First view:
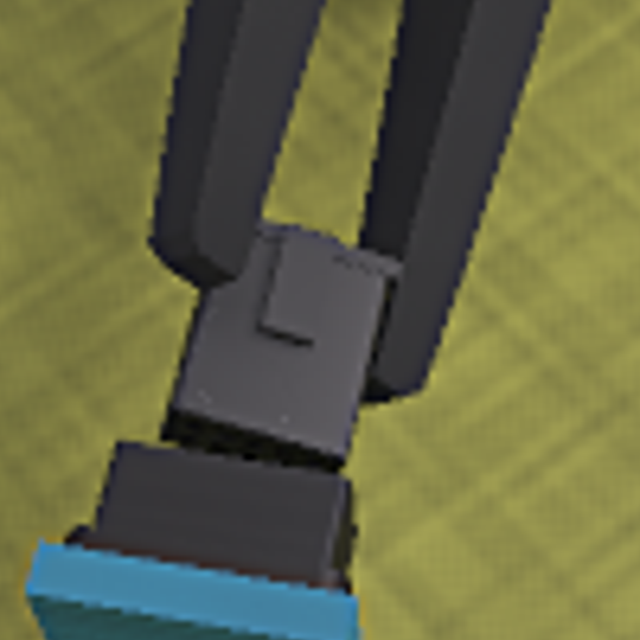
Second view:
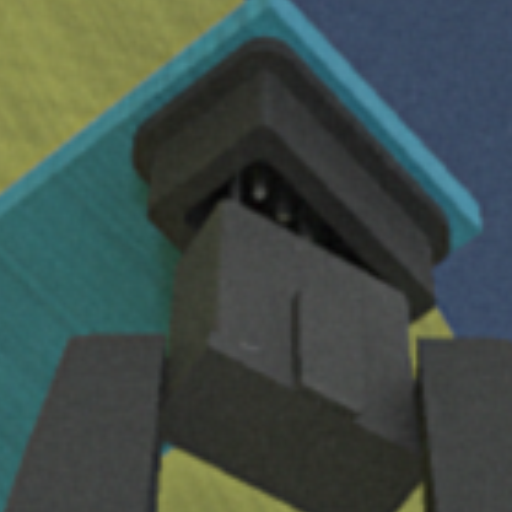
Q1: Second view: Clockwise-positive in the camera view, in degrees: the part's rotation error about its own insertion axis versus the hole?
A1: -17.6°

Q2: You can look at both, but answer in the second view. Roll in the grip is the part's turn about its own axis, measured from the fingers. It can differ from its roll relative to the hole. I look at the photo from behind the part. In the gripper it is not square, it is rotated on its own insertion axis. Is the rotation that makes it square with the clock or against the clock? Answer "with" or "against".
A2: against
